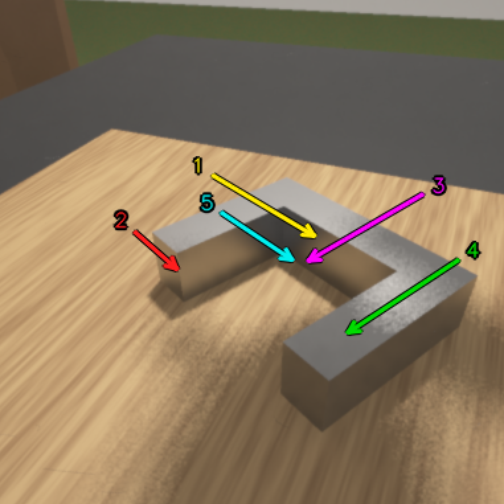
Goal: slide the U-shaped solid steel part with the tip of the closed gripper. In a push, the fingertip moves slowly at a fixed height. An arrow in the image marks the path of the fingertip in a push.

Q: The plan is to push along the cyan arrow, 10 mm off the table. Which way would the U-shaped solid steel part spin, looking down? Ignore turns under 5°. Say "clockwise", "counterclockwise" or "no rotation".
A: no rotation

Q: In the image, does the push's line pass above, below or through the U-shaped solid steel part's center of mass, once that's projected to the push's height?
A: Through it

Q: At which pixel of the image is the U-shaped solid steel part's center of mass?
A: [315, 270]

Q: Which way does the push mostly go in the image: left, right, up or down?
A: right
